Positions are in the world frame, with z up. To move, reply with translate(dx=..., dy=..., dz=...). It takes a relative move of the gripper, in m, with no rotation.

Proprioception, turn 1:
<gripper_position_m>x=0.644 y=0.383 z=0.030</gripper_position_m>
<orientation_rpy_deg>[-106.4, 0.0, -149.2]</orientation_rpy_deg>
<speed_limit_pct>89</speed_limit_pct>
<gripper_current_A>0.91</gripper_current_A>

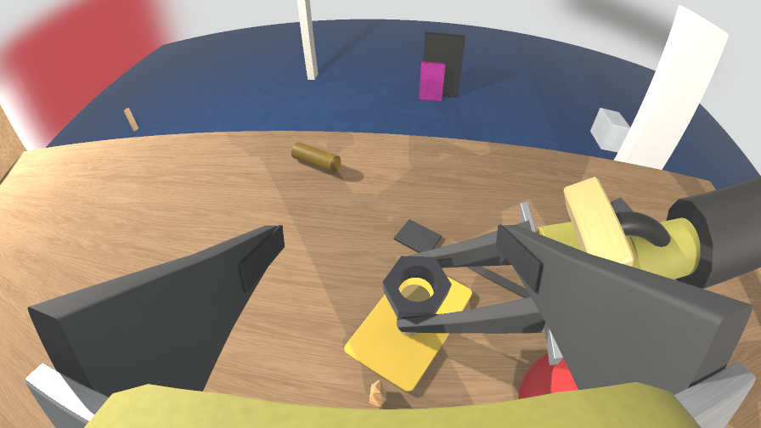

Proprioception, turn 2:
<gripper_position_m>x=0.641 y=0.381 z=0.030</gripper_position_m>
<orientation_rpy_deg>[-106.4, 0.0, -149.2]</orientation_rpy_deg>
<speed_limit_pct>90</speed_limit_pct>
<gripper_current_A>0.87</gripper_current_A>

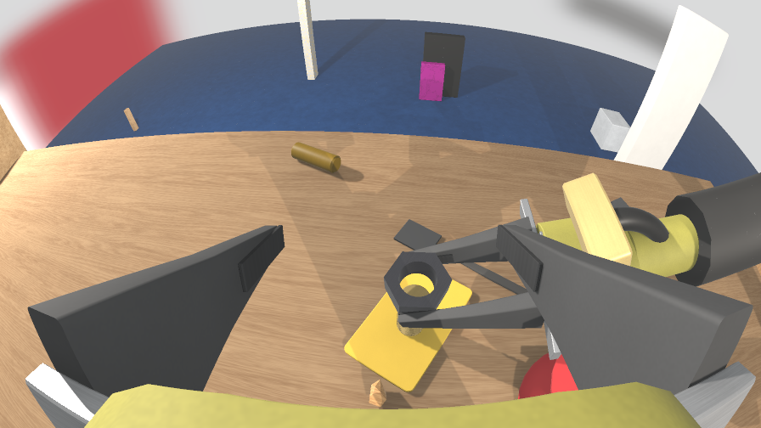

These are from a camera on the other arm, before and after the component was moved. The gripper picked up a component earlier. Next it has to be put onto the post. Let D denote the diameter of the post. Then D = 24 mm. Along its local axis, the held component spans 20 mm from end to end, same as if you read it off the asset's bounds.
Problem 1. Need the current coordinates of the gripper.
x=0.641 y=0.381 z=0.030

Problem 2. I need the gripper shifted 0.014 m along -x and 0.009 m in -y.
translate(dx=-0.014, dy=-0.009, dz=0.000)
